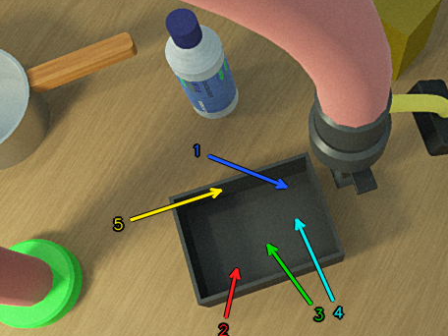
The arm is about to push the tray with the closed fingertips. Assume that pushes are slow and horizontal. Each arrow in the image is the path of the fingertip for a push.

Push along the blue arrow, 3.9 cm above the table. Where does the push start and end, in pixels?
From (209, 156) to (285, 186)

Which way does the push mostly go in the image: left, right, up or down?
right

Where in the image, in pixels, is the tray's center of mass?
(259, 231)

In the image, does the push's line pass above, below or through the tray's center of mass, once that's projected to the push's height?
Above it

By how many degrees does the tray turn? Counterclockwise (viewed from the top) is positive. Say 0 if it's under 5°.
-24
